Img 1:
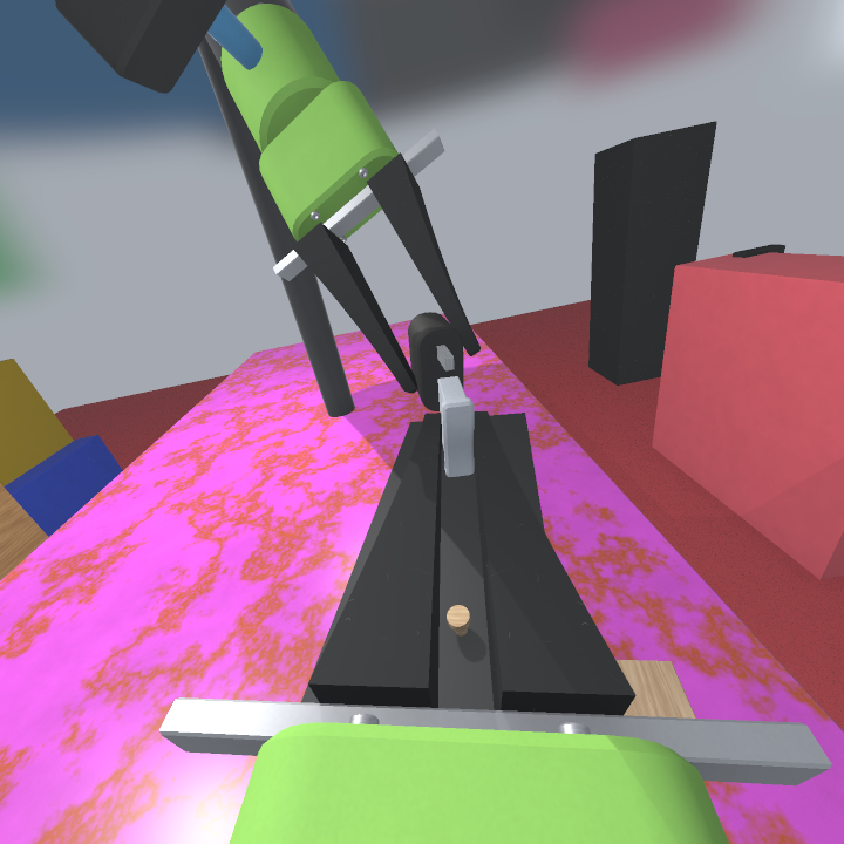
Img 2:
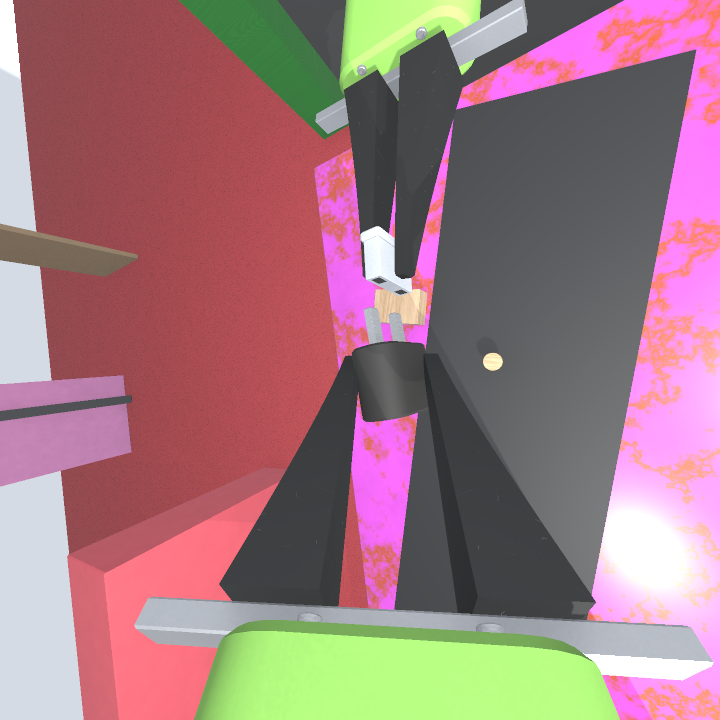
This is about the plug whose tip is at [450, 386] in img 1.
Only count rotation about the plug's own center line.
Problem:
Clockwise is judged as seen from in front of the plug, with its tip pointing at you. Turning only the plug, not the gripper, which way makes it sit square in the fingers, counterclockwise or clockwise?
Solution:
counterclockwise

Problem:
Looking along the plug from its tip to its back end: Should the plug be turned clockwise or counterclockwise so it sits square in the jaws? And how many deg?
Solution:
counterclockwise, 31 degrees

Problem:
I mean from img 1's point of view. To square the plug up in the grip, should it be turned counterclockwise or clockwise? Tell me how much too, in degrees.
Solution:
counterclockwise, 31 degrees

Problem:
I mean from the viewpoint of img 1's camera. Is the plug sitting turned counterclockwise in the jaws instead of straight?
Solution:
no
